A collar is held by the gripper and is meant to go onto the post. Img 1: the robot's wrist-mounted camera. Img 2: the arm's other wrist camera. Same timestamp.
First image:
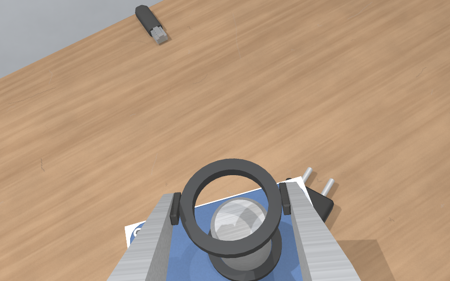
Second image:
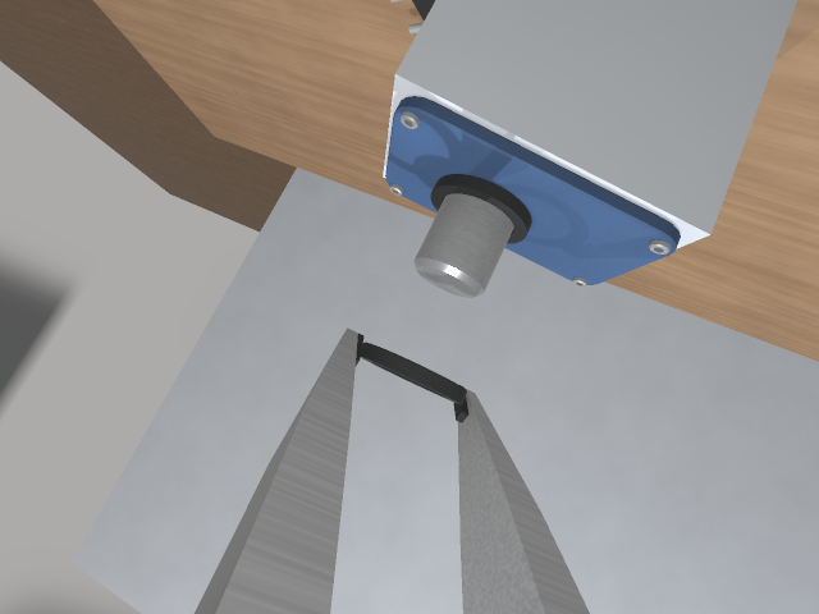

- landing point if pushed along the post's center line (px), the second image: x=454, y=282
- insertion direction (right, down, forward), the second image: [0.43, -0.88, 0.18]
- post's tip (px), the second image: x=445, y=282
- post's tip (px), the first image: x=240, y=223
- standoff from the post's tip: 29.5 mm
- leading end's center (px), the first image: x=231, y=208

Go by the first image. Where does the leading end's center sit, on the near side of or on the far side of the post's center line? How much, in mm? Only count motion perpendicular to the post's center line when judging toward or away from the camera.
near side, 4.8 mm
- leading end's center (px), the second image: x=415, y=366
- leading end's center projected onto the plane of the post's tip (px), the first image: x=237, y=235

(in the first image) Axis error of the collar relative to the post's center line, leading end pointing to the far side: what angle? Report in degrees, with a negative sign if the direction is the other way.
-1
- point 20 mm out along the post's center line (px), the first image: x=236, y=205
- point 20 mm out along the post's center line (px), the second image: x=419, y=337
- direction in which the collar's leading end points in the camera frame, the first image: [0.10, 0.52, 0.85]

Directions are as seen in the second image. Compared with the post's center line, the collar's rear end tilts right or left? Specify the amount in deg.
0°

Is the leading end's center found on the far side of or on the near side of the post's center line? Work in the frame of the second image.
near side

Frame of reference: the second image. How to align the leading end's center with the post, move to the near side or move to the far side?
far side
